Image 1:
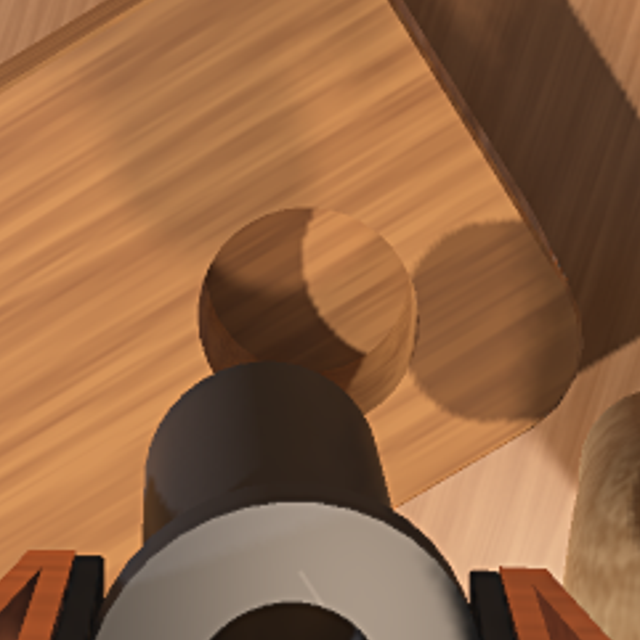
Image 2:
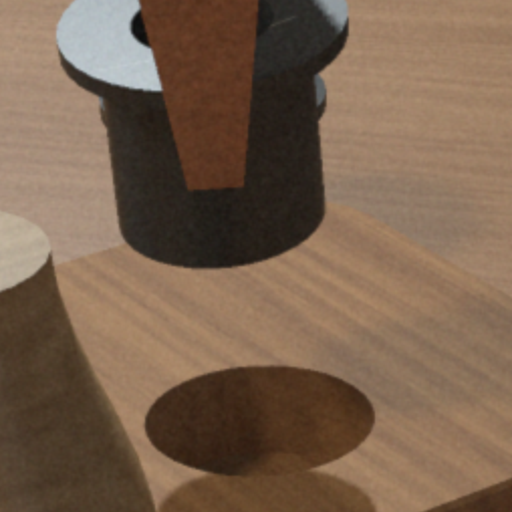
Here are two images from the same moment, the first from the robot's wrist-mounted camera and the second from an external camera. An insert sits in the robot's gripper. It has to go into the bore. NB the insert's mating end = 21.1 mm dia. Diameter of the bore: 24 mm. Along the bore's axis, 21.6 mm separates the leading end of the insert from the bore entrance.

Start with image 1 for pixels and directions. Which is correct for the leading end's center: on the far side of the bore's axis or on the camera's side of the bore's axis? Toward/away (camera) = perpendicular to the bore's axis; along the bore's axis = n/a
Far side
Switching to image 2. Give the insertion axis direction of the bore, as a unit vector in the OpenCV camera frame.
[0.04, 0.87, 0.48]
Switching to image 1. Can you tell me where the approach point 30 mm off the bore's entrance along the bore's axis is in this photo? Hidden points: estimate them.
[313, 510]
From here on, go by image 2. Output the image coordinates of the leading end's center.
[222, 213]
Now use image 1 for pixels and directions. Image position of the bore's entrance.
[307, 318]
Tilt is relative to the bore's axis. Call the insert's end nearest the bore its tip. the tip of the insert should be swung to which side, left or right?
right
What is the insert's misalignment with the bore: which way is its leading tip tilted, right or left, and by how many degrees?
Left, 6 degrees
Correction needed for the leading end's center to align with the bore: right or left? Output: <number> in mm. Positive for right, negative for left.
4.3
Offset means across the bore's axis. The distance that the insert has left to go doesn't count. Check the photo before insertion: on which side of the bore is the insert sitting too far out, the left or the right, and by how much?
The left, 4.3 mm
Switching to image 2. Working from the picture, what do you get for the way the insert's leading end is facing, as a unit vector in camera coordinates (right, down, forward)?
[0.08, 0.82, 0.57]
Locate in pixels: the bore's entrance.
[259, 419]
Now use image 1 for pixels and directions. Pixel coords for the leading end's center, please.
[262, 476]
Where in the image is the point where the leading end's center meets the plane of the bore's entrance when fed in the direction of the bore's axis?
[267, 343]
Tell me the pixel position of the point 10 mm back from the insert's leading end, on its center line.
[271, 564]
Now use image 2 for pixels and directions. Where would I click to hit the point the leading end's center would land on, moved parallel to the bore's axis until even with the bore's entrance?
[231, 400]
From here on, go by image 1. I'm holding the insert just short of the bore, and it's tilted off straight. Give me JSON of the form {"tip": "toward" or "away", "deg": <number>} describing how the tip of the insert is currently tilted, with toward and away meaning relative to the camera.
{"tip": "toward", "deg": 3}
